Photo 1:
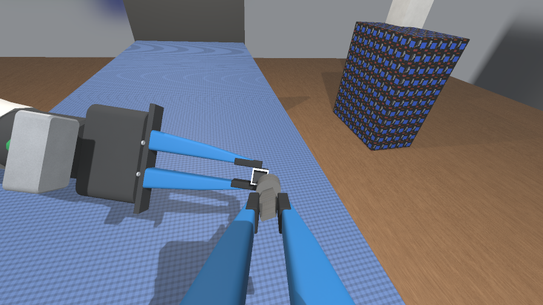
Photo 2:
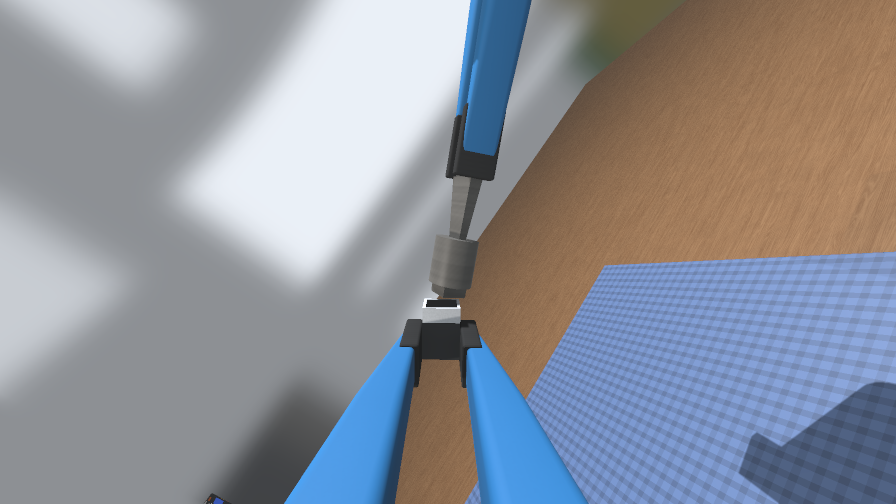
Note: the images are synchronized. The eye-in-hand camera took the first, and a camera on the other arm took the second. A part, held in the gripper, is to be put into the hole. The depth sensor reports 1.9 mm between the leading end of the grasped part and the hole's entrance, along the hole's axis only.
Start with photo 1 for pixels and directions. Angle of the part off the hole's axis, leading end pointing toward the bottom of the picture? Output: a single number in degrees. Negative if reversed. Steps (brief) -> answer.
Leading end at [268, 181]
50 mm back along its center line: [268, 199]
If it were straight, that would be at [270, 191]
The difference has a component of 8.8 px toward the bottom of the picture
At about 1.22 px/mm, that's 8.8 / 1.22 = 7.2 mm
Its back end leans asin(7.2 / 50) = 8° that way, so its leading end points toward the top of the picture
Answer: -8
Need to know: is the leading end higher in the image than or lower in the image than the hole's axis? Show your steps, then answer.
Leading end at [268, 181], hole at [259, 177]
Gap along the axis ≈ 1.9 mm
Pushed straight in, it lands at [268, 181]
Its miss has a component of 4.2 px toward the bottom of the picture
Scale that way ≈ 0.95 px/mm
Offset = 4.2 / 0.95 = 4.4 mm
Answer: lower
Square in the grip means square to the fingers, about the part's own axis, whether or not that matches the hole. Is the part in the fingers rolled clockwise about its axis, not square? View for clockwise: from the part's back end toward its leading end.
no
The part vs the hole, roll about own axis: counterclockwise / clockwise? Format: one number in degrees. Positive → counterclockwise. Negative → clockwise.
29
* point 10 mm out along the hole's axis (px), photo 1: [259, 178]
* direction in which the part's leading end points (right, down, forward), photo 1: [-0.01, -0.16, 0.99]
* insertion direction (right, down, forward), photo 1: [-0.04, -0.01, 1.00]
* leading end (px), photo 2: [447, 294]
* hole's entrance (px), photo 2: [441, 303]
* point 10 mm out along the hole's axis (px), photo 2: [441, 282]
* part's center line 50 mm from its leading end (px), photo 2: [464, 193]
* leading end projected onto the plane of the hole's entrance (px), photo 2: [447, 298]
